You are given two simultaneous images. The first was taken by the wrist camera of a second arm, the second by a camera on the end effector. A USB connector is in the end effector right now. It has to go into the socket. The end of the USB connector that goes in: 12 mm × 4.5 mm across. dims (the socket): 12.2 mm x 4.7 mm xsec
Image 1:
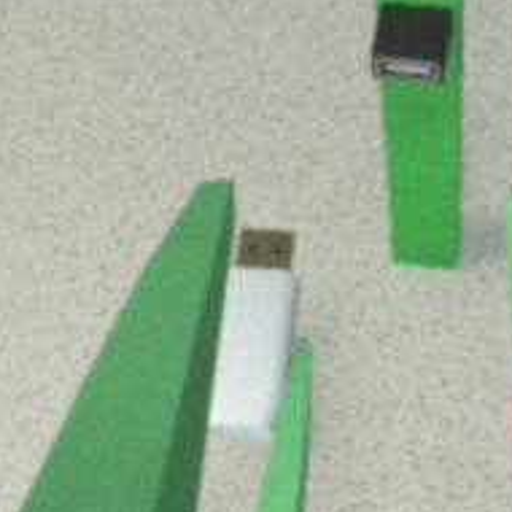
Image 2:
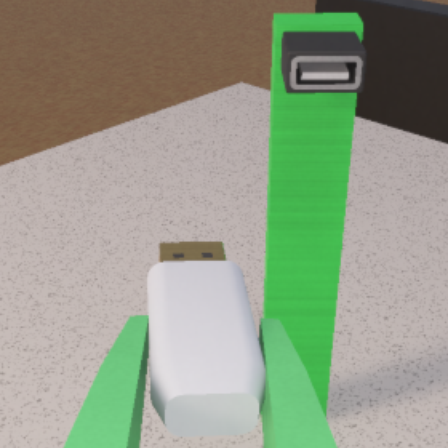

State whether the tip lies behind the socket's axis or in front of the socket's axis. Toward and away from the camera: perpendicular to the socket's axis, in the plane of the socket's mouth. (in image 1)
behind
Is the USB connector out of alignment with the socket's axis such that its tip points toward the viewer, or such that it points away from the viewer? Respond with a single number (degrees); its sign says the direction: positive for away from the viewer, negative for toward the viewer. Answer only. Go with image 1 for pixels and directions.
3
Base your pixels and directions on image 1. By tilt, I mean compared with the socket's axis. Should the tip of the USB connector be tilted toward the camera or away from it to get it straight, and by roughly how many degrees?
Toward the camera, 3°
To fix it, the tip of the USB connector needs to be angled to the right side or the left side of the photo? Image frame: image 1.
It needs to be angled to the right side.
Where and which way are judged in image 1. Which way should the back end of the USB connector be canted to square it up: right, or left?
It should be canted left.
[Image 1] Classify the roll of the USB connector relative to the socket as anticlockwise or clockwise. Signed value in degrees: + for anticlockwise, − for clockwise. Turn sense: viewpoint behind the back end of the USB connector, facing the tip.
-2
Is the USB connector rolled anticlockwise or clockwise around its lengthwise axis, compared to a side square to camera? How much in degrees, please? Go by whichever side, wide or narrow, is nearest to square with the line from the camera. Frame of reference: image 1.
9° anticlockwise
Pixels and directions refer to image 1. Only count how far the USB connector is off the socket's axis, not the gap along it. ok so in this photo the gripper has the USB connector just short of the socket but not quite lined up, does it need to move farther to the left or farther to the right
farther to the right
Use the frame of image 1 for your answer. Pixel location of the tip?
(268, 234)
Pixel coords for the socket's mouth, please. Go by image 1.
(406, 70)
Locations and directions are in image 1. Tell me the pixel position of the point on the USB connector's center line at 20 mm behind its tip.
(257, 311)
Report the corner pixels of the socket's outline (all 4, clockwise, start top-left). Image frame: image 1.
(378, 60), (434, 66), (434, 79), (379, 74)
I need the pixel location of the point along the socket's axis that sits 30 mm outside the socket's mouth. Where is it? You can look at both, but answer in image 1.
(385, 182)
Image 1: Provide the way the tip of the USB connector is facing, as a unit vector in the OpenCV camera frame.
[0.07, -0.79, 0.60]
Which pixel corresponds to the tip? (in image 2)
(190, 251)
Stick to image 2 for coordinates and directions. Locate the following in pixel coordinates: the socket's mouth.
(326, 73)
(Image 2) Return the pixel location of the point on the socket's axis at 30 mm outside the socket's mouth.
(345, 127)
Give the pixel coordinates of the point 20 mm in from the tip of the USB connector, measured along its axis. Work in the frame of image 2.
(198, 307)
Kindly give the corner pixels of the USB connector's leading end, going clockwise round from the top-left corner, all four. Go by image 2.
(159, 241), (222, 240), (221, 261), (159, 262)
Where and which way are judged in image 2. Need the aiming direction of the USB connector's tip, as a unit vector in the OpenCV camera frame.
[-0.08, -0.52, 0.85]
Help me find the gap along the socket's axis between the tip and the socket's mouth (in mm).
30.9
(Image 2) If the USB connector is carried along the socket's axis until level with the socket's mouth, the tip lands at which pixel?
(194, 182)
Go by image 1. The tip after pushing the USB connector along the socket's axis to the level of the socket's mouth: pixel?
(294, 124)
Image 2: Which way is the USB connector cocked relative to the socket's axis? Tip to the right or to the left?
left
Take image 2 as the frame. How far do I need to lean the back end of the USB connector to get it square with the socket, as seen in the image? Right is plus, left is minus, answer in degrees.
-5°
